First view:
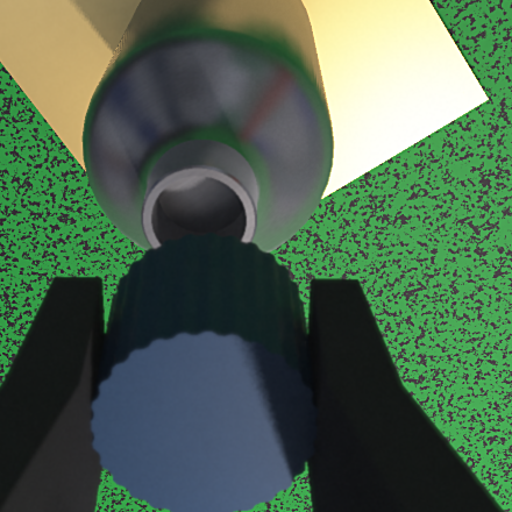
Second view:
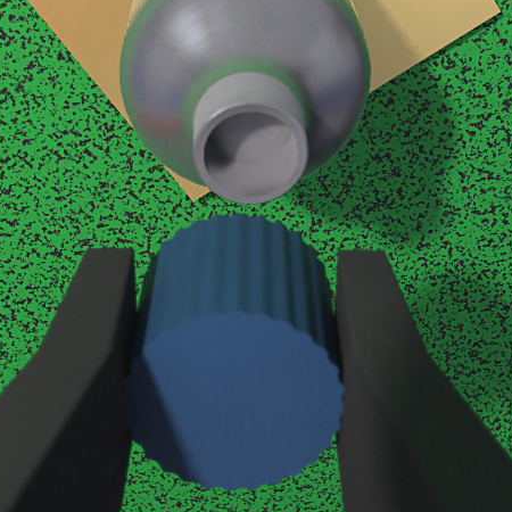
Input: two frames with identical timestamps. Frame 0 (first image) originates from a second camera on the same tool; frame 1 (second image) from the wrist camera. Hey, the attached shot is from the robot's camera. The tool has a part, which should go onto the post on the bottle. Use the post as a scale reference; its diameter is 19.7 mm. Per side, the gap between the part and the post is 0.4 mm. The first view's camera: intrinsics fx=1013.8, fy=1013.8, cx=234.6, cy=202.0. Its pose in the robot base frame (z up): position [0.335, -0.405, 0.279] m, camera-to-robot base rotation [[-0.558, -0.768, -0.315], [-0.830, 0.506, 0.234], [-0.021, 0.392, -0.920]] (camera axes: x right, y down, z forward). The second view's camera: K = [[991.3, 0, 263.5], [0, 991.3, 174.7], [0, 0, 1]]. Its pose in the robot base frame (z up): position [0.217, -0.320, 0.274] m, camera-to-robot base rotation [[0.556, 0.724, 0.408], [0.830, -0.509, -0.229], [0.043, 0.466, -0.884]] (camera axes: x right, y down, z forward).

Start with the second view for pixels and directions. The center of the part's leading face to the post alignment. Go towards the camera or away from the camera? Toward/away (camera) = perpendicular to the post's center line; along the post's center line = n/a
towards
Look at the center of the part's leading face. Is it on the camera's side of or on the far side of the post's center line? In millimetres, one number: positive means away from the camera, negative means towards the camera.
2.5
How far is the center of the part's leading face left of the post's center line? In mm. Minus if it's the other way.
3.3
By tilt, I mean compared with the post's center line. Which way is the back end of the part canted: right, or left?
It's canted left.
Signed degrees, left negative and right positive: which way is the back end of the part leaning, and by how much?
-2°
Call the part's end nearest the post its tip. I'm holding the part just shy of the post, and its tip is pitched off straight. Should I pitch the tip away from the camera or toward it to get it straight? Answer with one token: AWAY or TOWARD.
TOWARD
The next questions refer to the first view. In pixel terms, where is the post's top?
[198, 220]
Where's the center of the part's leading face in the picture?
[207, 319]
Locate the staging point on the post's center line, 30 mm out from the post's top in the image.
[187, 307]
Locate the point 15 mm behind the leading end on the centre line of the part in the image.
[205, 385]
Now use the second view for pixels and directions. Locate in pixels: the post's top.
[251, 155]
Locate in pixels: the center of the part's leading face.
[236, 296]
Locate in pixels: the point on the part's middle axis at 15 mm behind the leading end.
[234, 362]
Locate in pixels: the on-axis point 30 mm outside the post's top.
[257, 249]
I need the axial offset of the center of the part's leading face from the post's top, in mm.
37.9
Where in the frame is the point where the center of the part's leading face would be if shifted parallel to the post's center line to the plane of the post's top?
[232, 169]
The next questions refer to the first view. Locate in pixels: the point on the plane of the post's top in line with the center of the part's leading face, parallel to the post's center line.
[217, 206]
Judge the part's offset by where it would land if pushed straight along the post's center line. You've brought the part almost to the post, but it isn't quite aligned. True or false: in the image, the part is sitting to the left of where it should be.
False
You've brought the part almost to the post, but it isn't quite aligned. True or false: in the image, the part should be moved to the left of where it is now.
True
